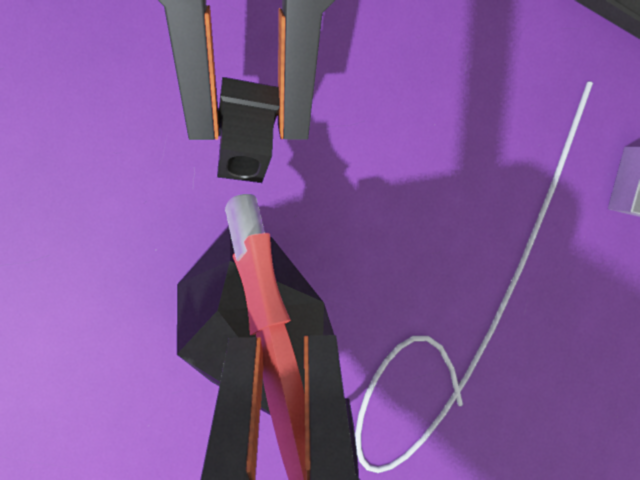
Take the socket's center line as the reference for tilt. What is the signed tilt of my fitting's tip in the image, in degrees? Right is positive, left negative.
-16°

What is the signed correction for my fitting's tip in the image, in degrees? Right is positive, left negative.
16°

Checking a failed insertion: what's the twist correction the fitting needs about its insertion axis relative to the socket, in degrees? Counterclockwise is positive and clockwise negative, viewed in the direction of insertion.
8°

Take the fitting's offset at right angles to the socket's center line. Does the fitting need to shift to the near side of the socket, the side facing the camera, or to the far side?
near

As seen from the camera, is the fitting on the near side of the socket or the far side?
far

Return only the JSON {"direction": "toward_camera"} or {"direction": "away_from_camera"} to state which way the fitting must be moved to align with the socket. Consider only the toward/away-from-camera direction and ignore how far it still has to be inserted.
{"direction": "toward_camera"}

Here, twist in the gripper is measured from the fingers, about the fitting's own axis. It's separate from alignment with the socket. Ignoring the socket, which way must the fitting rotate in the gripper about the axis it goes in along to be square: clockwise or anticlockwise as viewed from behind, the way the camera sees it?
anticlockwise

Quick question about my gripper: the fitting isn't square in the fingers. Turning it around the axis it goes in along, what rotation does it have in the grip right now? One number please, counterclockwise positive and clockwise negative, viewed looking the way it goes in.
-23°
